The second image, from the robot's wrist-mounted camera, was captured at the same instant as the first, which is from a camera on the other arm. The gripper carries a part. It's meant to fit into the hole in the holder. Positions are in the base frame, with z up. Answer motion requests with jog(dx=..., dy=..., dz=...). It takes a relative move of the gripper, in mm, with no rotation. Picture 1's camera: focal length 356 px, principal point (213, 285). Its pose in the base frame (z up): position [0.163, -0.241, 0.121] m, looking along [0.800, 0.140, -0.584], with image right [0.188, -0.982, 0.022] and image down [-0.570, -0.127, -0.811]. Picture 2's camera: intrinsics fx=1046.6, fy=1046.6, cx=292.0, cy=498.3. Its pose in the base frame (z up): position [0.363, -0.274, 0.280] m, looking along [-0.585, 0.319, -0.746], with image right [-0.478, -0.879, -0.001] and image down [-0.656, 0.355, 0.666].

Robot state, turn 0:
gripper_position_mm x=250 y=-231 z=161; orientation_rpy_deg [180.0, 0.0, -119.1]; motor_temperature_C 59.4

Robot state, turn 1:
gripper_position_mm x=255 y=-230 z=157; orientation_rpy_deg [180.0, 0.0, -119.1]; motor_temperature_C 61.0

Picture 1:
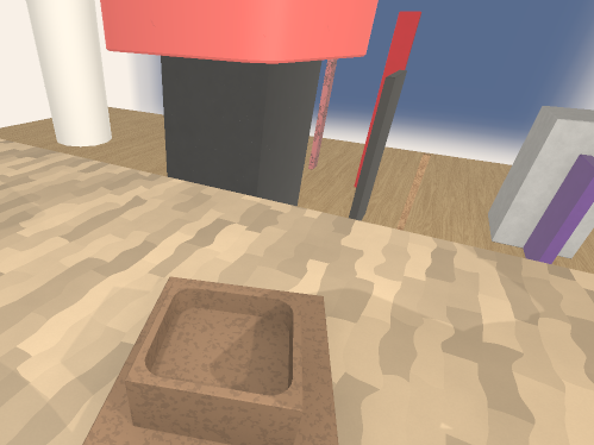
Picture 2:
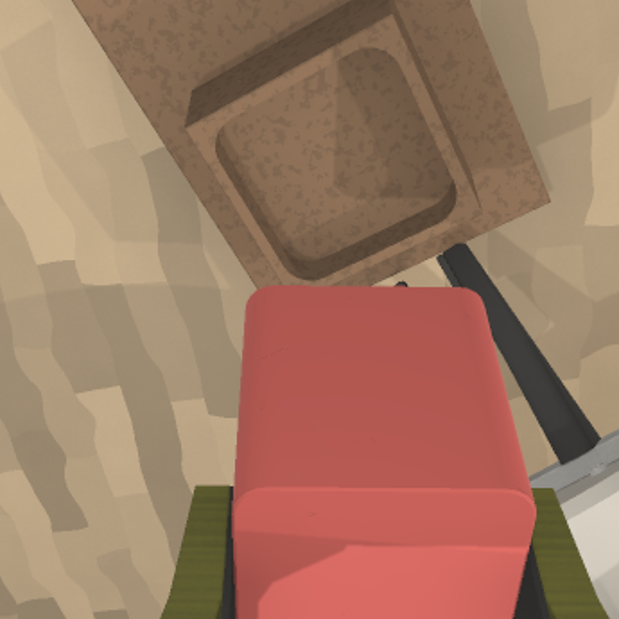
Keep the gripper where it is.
jog(dx=0, dy=0, dz=0)
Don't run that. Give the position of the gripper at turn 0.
x=250 y=-231 z=161
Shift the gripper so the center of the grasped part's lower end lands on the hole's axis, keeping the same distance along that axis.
jog(dx=3, dy=0, dz=0)
